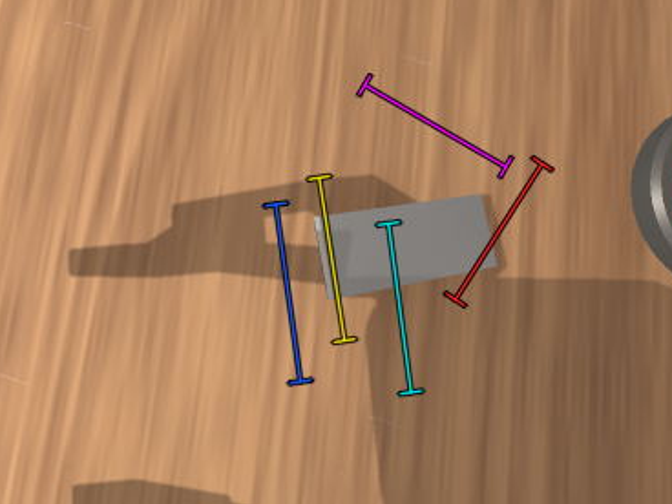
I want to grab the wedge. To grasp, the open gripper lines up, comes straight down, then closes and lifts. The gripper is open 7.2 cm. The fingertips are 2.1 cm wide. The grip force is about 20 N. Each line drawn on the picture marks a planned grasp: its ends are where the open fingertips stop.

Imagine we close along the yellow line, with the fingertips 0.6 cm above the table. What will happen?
It's held firmly, and lifts cleanly.
